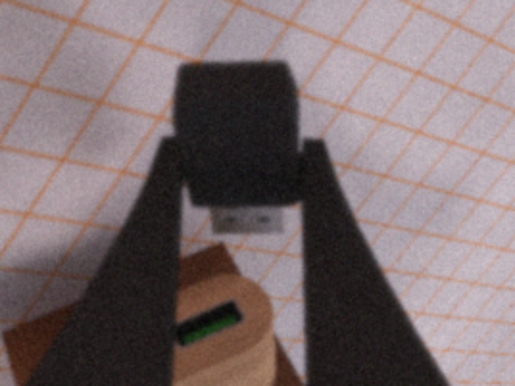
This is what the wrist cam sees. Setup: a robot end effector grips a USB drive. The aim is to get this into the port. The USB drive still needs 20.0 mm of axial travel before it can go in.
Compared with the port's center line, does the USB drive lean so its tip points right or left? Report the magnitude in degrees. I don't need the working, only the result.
2° right
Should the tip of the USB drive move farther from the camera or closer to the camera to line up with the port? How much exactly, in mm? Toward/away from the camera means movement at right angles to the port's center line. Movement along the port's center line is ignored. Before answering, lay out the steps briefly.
Tip at [249, 222], port at [207, 323]
Gap along the axis ≈ 20.0 mm
Pushed straight in, it lands at [252, 294]
Its miss has a component of 24.6 px farther from the camera
Scale that way ≈ 4.91 px/mm
Offset = 24.6 / 4.91 = 5.0 mm
Answer: 5.0 mm closer
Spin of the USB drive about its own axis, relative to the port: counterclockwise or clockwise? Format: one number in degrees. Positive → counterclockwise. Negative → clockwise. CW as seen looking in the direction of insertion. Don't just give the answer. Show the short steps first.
Across its tip, its midline runs from [213, 222] to [284, 221]
Matched to the port, that would run from [216, 237] to [280, 206]
So it's rolled about 27° clockwise
Answer: -27
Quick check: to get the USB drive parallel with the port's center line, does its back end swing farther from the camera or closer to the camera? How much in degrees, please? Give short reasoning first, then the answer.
Tip at [249, 222]
30 mm back along its center line: [238, 129]
If it were straight, that would be at [242, 89]
The difference has a component of 34.4 px closer to the camera
At about 4.82 px/mm, that's 34.4 / 4.82 = 7.1 mm
Its back end leans asin(7.1 / 30) = 14° that way, so its tip points farther from the camera
Answer: 14° farther
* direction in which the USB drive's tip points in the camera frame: [0.05, 0.64, 0.77]
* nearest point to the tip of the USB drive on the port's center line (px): [200, 251]
